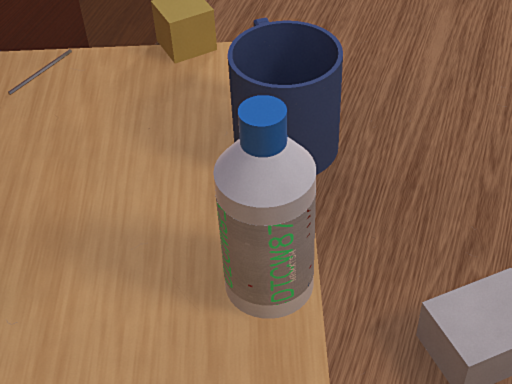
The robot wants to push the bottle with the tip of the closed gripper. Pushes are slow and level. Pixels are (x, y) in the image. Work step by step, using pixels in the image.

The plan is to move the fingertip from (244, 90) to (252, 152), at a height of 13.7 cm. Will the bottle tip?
Center of mass: (266, 220)
The push is 13.7 cm up, and the edge of the base is 3.1 cm past the center of mass.
Tipping takes table friction over about 0.2, and most tables have more.
Answer: Yes
